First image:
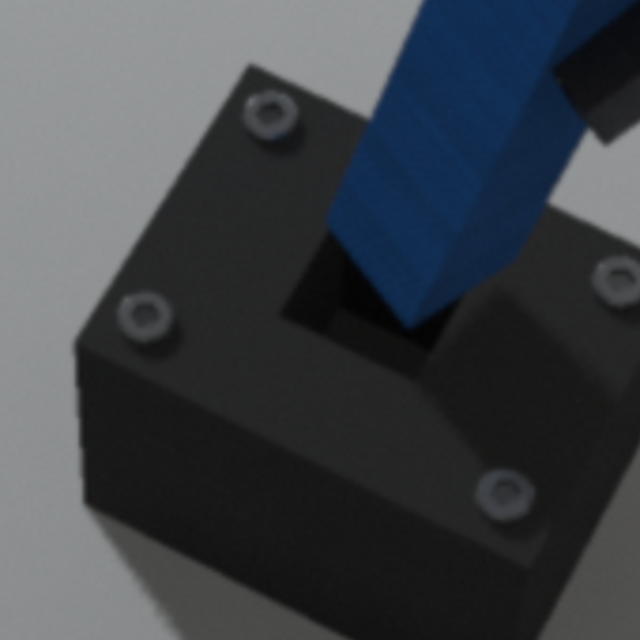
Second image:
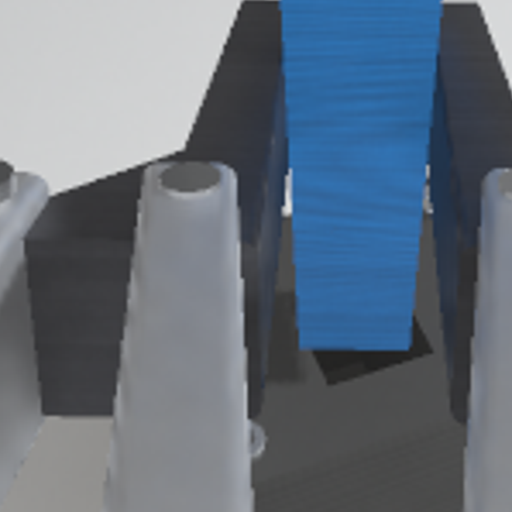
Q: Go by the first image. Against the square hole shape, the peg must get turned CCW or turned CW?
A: CCW

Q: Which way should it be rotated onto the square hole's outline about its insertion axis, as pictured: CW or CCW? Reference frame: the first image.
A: CCW

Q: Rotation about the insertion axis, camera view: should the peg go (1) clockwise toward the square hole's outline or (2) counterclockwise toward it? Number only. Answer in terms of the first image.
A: 2

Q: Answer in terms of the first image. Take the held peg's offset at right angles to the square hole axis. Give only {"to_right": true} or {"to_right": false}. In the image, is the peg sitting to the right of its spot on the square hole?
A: {"to_right": true}

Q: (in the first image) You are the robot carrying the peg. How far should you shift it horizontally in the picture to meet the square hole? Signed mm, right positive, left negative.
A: -3.4 mm

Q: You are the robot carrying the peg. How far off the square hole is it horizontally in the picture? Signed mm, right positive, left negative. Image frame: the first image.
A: +3.4 mm

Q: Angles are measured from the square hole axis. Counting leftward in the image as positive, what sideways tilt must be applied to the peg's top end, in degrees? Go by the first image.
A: 9.6°

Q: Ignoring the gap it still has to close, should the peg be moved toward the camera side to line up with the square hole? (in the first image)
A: Yes

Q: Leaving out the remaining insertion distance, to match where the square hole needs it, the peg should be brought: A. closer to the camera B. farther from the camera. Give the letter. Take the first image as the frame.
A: A

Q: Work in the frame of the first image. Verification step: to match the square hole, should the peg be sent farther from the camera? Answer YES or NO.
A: NO
